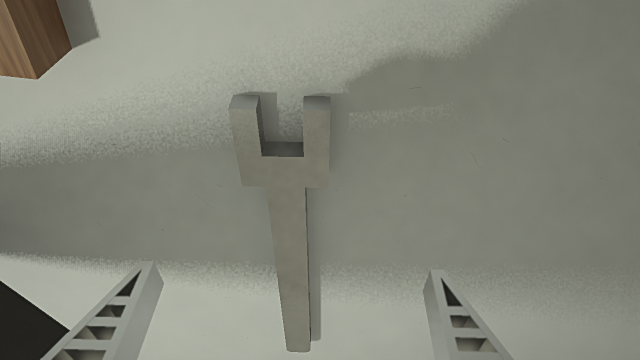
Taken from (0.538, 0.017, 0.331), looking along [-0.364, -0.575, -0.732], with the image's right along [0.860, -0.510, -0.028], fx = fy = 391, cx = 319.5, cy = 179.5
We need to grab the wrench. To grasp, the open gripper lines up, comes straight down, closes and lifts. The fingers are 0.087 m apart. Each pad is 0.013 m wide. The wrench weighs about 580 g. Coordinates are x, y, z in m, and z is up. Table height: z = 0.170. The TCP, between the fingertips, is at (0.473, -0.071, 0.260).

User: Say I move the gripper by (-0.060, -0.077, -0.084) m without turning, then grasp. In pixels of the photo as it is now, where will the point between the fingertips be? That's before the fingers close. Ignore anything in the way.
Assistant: (290, 249)

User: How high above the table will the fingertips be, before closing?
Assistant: 0.006 m

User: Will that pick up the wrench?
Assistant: Yes

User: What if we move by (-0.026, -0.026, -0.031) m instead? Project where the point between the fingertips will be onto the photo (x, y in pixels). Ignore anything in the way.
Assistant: (281, 261)

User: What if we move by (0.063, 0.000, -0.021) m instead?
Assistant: (469, 161)
